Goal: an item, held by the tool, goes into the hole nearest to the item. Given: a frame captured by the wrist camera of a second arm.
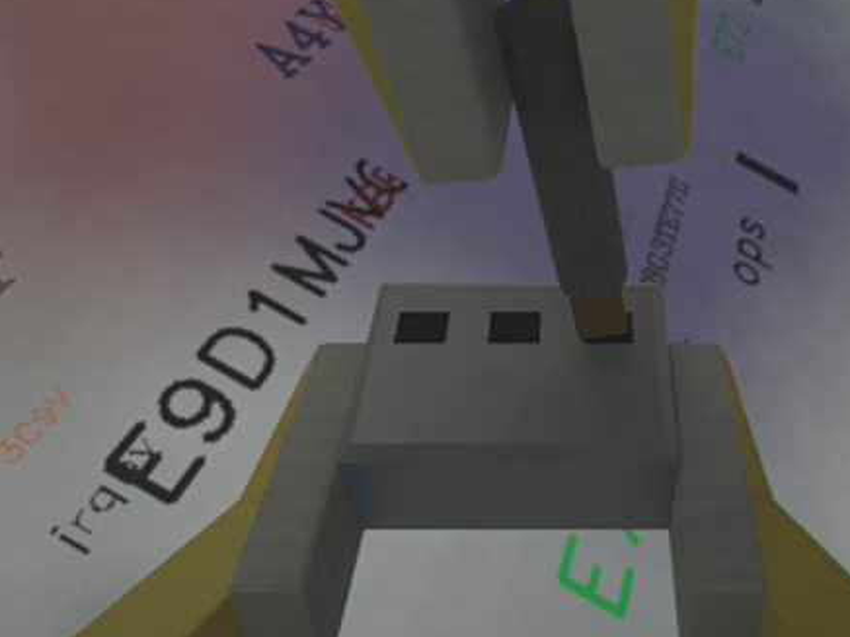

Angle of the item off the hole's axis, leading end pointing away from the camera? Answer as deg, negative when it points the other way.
-1
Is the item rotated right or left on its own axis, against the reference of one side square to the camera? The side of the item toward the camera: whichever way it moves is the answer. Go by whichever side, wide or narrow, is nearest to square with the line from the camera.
Left
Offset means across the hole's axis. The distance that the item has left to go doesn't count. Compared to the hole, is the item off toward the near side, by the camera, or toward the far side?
Toward the near side, 1.6 mm.
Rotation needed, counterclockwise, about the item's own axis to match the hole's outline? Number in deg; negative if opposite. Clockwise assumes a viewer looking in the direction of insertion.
-3
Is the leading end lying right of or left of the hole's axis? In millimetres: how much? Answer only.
Left, 0.6 mm
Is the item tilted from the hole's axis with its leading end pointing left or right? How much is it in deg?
Right, 8 deg
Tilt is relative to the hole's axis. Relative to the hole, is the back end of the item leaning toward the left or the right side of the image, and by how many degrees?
Toward the left side, 8 degrees
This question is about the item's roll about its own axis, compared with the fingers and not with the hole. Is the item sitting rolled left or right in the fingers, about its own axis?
Right
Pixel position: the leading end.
(602, 321)
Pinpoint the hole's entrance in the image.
(607, 327)
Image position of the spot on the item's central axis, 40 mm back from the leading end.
(545, 37)
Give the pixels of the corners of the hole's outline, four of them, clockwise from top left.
(581, 311), (632, 311), (633, 343), (581, 343)
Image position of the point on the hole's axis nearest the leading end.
(607, 310)
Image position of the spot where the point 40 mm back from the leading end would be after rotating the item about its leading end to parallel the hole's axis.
(608, 40)
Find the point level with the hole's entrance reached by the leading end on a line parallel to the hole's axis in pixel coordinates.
(602, 339)
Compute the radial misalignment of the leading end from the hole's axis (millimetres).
1.7 mm
